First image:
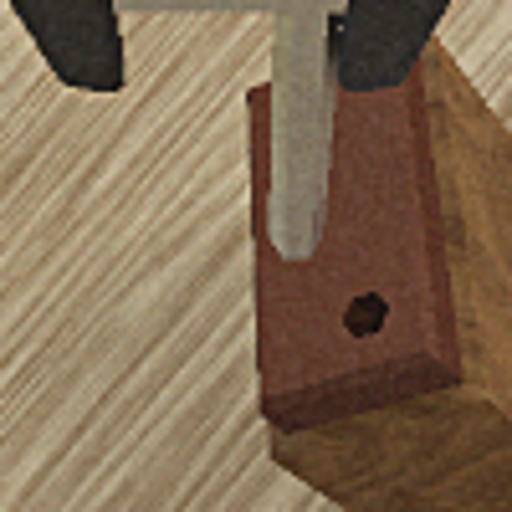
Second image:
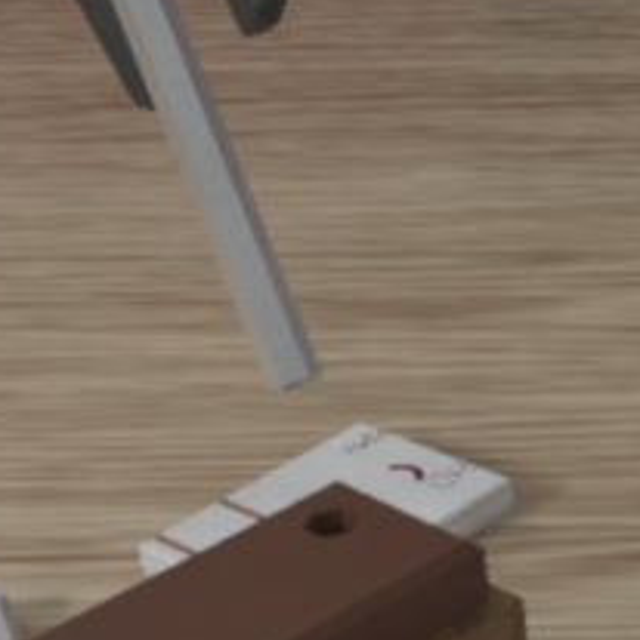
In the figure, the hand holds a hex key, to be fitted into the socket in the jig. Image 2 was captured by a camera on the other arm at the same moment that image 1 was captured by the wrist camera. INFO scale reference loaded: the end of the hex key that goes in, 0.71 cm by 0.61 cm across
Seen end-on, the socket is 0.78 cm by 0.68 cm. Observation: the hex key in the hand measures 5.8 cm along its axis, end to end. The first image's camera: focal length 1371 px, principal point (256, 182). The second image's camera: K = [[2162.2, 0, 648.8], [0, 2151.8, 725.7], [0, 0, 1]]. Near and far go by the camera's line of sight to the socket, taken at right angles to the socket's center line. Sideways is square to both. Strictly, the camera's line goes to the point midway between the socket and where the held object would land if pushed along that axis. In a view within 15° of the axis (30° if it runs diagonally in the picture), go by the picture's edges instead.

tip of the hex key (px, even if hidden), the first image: (296, 238)
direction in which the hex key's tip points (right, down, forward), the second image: [0.35, 0.92, 0.16]
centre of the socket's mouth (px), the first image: (365, 315)
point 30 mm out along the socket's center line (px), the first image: (256, 216)
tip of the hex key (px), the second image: (298, 386)
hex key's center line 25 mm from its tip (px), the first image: (301, 138)
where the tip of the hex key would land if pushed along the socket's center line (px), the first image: (367, 304)
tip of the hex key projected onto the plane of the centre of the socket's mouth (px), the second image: (320, 526)
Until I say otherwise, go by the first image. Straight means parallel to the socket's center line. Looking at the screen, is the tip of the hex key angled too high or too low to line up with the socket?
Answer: Too low
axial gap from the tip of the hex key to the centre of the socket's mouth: 21 mm
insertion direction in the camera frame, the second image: [0.05, 0.81, 0.59]
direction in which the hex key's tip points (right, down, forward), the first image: [0.00, 0.50, 0.86]
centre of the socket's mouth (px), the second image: (331, 523)
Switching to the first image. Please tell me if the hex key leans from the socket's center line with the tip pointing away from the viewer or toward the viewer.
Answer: away
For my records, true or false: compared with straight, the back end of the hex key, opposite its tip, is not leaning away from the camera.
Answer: True
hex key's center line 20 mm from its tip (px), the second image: (237, 236)
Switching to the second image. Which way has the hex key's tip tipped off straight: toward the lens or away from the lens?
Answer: Toward the lens, by 29°.
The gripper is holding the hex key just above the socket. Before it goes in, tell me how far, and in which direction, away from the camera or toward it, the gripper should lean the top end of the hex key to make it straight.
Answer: 29 degrees, toward the camera
